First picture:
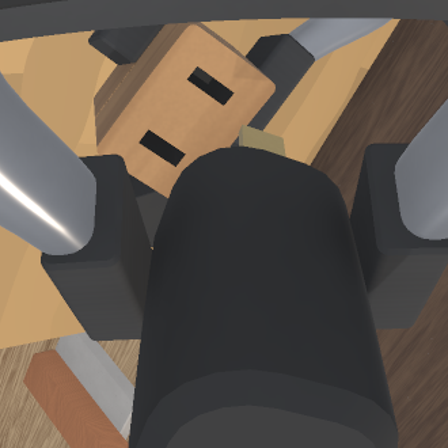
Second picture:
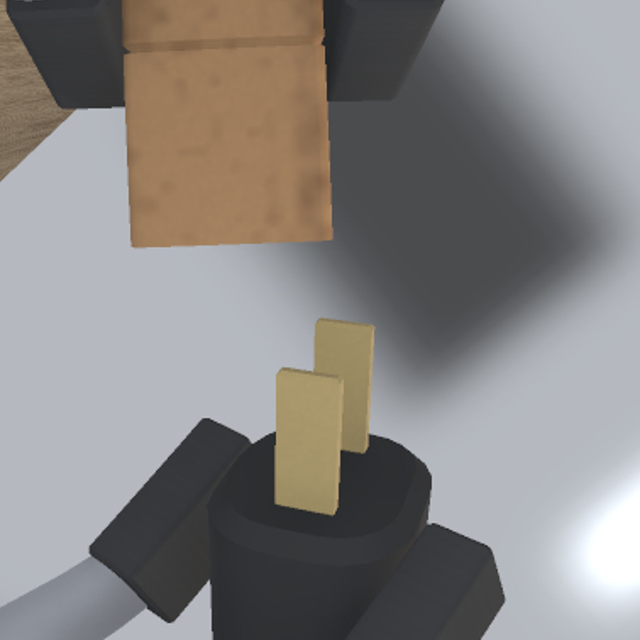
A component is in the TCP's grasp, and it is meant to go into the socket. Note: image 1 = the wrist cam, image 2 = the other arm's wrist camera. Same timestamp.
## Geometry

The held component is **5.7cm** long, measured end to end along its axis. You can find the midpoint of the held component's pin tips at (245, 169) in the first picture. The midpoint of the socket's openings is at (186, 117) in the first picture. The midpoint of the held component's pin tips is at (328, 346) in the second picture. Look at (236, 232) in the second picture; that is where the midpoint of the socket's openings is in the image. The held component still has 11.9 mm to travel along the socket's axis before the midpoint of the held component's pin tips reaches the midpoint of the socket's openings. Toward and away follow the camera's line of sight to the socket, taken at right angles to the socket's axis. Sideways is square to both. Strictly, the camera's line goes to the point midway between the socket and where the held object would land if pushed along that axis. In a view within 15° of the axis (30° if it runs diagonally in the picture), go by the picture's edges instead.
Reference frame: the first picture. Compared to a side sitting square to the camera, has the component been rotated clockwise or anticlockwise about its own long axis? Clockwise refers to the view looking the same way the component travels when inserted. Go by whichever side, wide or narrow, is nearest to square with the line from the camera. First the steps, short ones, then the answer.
Across its tip, its midline runs from (225, 163) to (264, 176)
Square to the camera, that would run from (223, 170) to (266, 169)
So it's rolled about 23° clockwise
Final answer: Clockwise
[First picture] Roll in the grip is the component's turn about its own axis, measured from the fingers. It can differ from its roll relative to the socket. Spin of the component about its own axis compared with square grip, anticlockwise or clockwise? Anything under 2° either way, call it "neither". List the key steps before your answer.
Across its tip, its midline runs from (225, 163) to (264, 176)
Square in the fingers, that would run from (223, 170) to (266, 169)
So it's rolled about 23° clockwise
Final answer: Clockwise
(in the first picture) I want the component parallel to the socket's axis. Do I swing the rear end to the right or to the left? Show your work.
Tip at (245, 169)
50 mm back along its center line: (255, 429)
If it were straight, that would be at (358, 359)
The difference has a component of 125.6 px to the left
At about 10.76 px/mm, that's 125.6 / 10.76 = 11.7 mm
Its rear end leans asin(11.7 / 50) = 14° that way, so its tip points to the right
Final answer: Right
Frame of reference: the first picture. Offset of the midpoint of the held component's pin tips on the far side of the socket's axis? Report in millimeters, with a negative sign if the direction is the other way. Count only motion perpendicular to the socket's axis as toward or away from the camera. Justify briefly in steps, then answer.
The first picture: tip at (245, 169), socket at (186, 117)
The second picture: tip at (328, 346), socket at (236, 232)
Let g be the gap along the axis, d the offset away from the first picture's camera, and s the offset to the right in the first picture
s ≈ 3.9 mm
In the first picture it looks 10.9 mm out along the axis: 0.3 g + 0.95 d - 0.05 s = 10.9
In the second picture it looks 11.9 mm out along the axis: 1.0 g - 0.03 d + 0.07 s = 11.9
Solving: g = 11.9 mm, d = 7.9 mm
Final answer: +7.9
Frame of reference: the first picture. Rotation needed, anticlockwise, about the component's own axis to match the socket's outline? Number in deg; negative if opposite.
-20
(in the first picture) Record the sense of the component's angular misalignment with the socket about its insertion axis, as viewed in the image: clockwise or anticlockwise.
anticlockwise
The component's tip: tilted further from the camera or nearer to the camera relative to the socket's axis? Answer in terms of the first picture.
Nearer
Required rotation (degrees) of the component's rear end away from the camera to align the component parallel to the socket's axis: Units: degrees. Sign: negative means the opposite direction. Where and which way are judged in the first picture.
-3
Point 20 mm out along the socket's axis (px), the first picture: (206, 156)
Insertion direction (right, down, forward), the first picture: [-0.21, -0.57, 0.79]
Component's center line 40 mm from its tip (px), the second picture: (316, 635)
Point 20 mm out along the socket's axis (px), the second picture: (244, 425)
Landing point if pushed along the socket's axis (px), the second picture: (324, 229)
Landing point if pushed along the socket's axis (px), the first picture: (230, 145)
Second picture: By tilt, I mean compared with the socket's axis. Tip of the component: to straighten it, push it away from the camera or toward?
Away
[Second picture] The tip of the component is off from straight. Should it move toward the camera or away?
away
